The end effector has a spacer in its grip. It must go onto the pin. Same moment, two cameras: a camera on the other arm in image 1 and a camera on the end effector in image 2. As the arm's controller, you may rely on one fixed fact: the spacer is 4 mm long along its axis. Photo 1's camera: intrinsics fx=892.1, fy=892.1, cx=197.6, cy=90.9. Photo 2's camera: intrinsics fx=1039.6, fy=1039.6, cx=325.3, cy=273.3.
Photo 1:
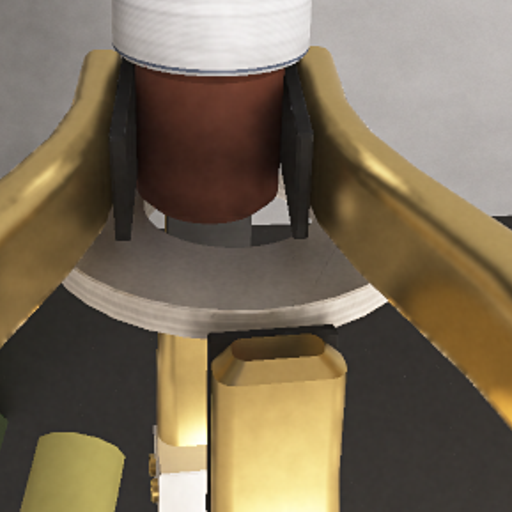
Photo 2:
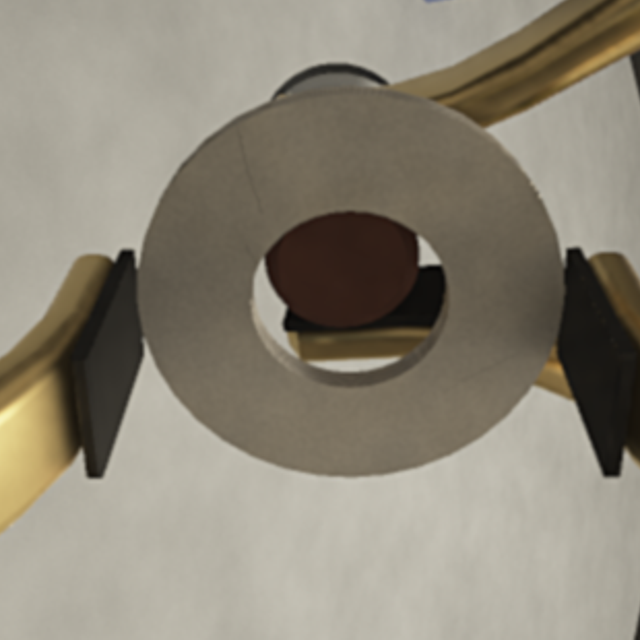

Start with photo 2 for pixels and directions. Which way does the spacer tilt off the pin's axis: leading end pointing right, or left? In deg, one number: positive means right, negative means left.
1

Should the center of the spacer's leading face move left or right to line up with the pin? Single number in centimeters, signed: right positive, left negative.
-0.1

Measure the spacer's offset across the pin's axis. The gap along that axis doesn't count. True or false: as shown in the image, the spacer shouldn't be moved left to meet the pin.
False

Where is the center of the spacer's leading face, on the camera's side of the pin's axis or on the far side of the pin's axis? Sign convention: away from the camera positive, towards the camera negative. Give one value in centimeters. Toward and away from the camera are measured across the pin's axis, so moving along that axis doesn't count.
0.4
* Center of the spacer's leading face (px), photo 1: [230, 203]
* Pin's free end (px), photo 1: [207, 196]
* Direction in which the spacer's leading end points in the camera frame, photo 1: [0.00, -0.94, -0.35]
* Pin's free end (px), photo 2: [342, 263]
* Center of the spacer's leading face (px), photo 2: [349, 288]
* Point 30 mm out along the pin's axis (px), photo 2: [347, 371]
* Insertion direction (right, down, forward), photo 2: [-0.01, -0.41, 0.91]
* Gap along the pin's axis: 0.1 cm
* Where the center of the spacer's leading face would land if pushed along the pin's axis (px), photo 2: [349, 286]
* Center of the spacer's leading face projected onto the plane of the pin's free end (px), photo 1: [230, 198]

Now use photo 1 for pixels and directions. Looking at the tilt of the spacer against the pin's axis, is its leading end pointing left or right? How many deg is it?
Left, 1°

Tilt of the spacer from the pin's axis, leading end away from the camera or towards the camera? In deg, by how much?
Towards, 1°
